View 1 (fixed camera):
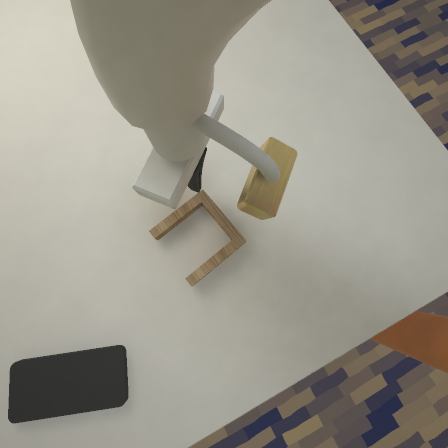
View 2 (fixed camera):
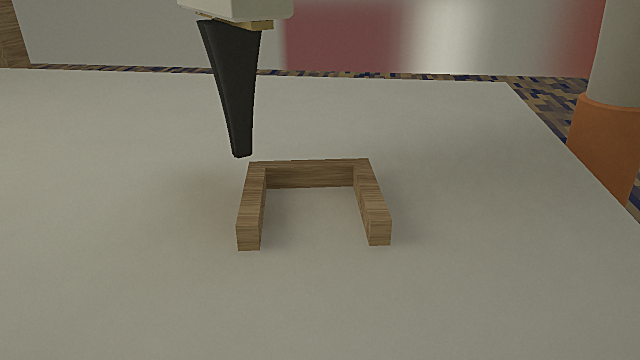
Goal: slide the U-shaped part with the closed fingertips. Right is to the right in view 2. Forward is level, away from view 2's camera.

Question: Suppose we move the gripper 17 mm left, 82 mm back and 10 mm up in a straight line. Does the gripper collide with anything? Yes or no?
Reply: No
